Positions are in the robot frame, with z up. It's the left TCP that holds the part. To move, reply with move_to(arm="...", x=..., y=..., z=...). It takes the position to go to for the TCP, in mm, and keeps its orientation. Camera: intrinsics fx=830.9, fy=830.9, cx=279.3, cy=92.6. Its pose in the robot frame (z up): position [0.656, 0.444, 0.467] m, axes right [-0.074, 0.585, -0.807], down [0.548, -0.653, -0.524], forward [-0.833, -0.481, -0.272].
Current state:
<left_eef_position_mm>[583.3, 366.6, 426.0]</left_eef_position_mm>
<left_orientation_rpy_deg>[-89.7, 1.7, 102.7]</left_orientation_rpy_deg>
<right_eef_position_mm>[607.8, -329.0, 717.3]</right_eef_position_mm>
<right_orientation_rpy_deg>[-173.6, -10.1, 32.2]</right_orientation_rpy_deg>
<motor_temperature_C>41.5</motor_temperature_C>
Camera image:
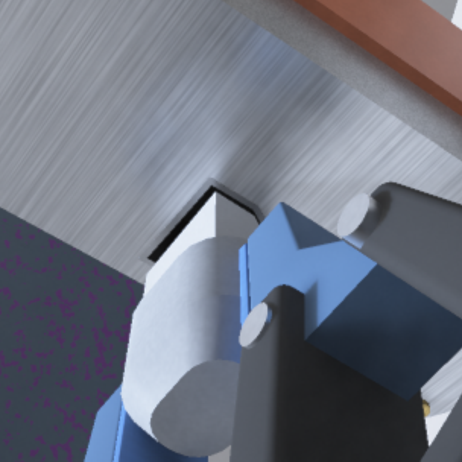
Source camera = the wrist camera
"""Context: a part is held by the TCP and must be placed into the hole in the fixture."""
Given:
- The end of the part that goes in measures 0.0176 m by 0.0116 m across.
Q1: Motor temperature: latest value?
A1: 41.5 C

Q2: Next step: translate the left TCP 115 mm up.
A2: move_to(arm="left", x=583.3, y=366.6, z=541.0)

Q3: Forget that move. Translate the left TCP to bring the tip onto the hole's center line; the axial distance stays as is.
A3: move_to(arm="left", x=583.3, y=365.7, z=425.9)
